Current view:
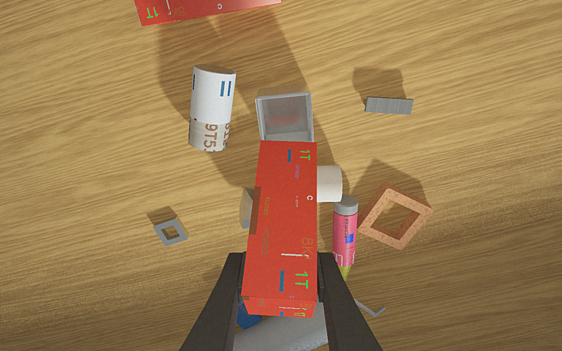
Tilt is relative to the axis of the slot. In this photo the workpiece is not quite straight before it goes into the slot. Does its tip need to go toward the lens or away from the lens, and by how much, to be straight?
Away from the lens, 29.0°
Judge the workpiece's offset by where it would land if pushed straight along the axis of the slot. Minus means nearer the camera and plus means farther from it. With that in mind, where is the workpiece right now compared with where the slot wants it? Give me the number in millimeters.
+9.2 mm
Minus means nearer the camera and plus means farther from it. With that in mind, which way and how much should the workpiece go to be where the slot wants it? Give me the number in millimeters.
-9.2 mm
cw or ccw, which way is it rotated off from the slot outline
cw
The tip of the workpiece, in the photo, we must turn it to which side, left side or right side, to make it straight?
left
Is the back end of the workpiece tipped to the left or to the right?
left
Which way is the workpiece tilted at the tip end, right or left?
Right
